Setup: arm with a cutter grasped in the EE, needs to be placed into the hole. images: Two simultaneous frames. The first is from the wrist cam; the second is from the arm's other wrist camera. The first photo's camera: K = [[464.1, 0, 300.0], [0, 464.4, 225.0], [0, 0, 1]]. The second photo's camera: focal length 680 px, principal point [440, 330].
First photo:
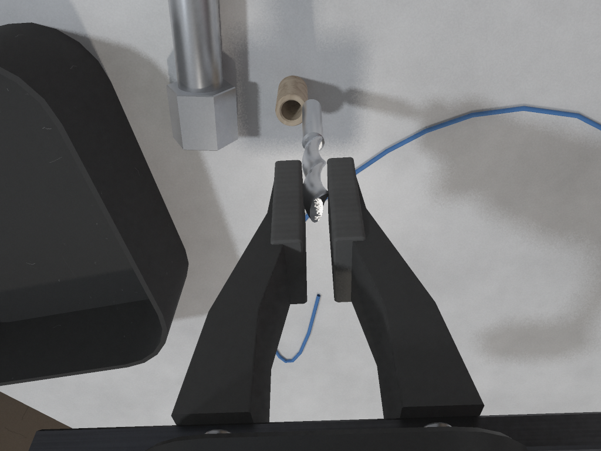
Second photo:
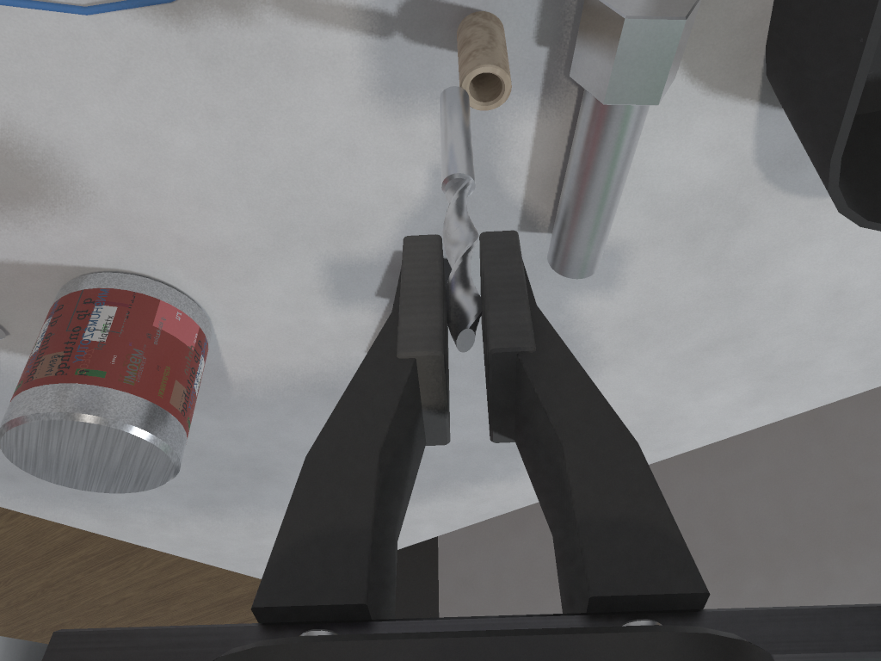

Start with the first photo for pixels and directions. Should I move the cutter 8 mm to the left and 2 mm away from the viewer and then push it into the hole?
Yes. It's already straight, so go ahead.

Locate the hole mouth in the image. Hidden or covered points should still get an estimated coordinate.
[291, 110]

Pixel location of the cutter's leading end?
[311, 107]

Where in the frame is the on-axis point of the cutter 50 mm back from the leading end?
[314, 160]

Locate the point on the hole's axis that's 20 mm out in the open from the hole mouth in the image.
[290, 129]

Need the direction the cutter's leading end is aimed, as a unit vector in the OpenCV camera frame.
[0.00, -0.56, 0.83]

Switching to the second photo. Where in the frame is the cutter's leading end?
[454, 97]

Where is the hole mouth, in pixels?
[485, 89]

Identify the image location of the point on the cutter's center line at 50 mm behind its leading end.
[460, 228]

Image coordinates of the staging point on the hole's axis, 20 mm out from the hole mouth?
[490, 135]

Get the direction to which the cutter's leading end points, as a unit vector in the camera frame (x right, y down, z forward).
[-0.02, -0.79, 0.61]

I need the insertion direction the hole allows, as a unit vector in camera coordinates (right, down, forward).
[-0.02, -0.79, 0.61]

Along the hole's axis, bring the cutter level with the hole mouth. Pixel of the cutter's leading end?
[454, 95]

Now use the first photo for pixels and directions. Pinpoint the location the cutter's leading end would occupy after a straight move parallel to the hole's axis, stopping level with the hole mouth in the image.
[311, 106]

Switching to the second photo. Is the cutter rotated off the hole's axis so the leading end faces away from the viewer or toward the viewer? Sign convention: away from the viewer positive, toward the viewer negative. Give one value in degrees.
0
